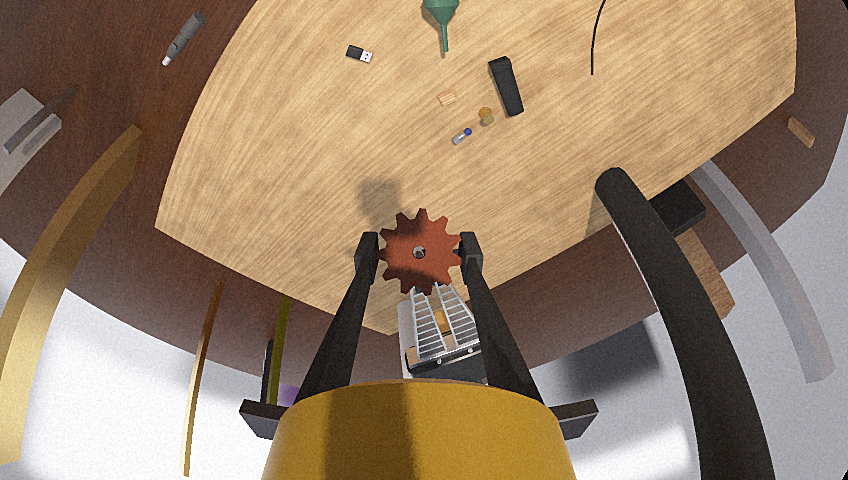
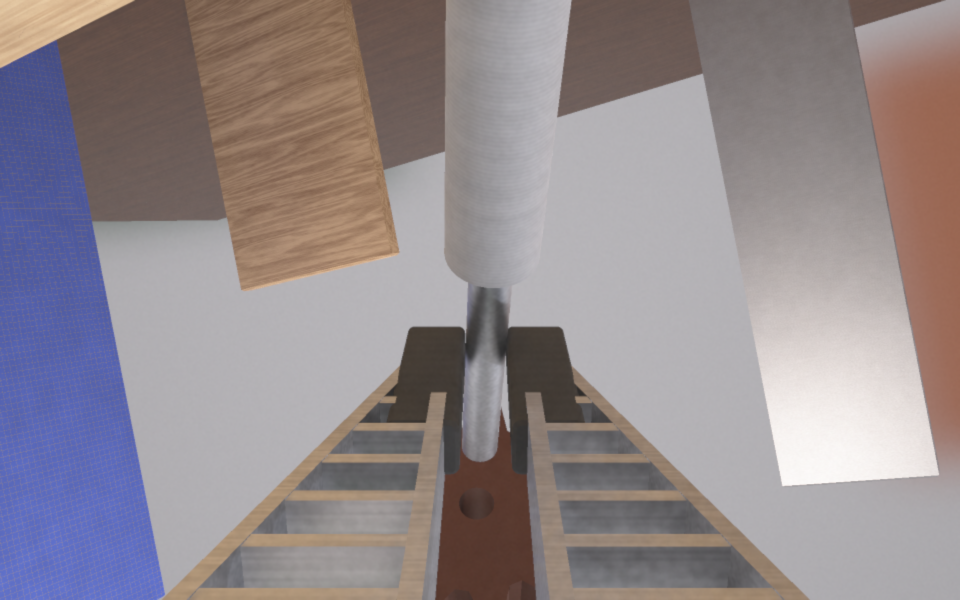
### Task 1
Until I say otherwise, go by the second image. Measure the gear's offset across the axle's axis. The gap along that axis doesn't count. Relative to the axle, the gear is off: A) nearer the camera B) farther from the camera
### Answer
B
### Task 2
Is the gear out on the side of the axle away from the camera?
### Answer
Yes
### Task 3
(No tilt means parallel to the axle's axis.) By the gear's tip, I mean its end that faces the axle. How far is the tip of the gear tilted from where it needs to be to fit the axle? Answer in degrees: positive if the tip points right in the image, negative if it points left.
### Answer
-2°
